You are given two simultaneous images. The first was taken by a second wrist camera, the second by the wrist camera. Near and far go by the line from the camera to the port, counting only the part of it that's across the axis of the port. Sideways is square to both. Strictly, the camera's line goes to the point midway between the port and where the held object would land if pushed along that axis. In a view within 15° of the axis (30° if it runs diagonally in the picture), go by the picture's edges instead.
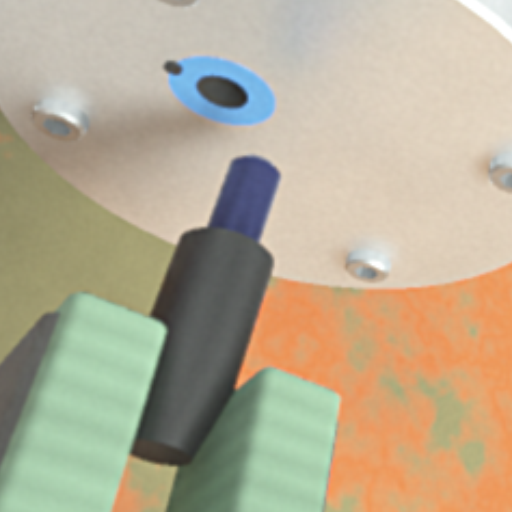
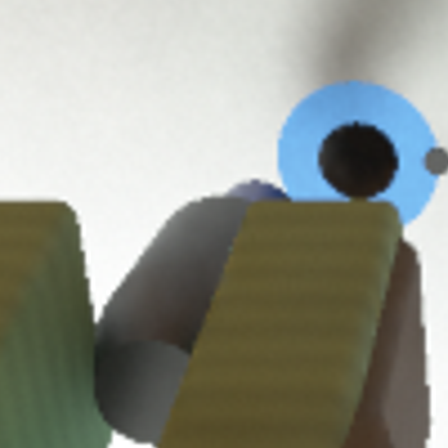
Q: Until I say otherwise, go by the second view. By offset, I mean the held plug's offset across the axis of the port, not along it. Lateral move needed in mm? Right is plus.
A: 4 mm
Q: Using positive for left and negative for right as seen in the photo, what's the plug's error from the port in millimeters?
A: +4 mm
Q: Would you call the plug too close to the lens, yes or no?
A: No
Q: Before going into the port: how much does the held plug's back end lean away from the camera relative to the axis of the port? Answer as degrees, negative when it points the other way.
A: 0
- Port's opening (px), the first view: (222, 92)
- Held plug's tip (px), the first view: (257, 165)
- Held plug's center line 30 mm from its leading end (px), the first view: (163, 433)
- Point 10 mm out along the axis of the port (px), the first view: (193, 165)
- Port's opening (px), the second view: (358, 160)
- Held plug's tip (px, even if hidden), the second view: (259, 215)
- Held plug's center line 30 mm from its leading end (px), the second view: (159, 381)
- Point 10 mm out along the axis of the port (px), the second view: (337, 202)
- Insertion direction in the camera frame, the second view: [0.00, -0.37, 0.93]
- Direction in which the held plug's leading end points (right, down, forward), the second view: [0.00, -0.37, 0.93]
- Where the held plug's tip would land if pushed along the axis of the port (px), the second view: (279, 183)
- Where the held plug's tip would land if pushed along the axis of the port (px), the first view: (276, 110)
